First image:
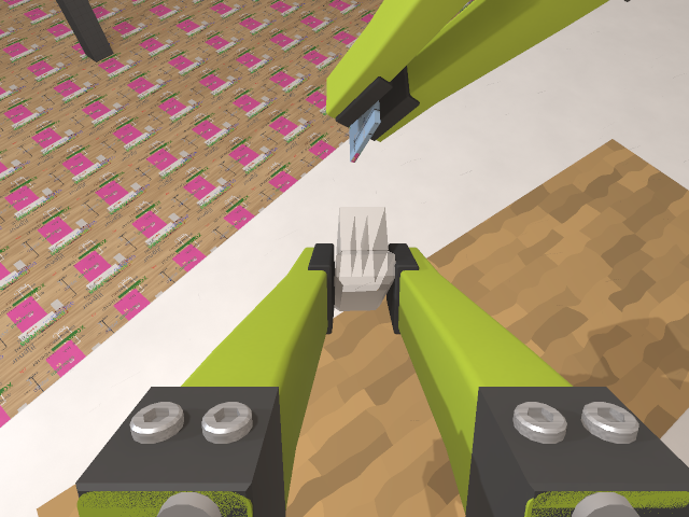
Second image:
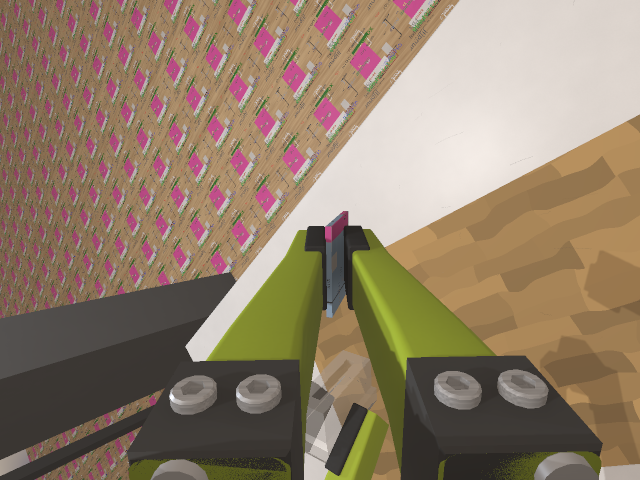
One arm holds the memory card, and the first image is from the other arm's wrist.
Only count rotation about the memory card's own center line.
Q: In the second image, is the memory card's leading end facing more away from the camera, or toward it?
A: away
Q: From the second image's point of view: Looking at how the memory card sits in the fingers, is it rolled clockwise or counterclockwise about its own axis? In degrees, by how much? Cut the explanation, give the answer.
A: 17° clockwise
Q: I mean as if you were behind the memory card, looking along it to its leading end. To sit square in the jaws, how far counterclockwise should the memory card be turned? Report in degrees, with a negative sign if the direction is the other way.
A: 17
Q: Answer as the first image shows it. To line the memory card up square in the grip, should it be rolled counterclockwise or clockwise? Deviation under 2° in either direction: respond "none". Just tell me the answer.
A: clockwise
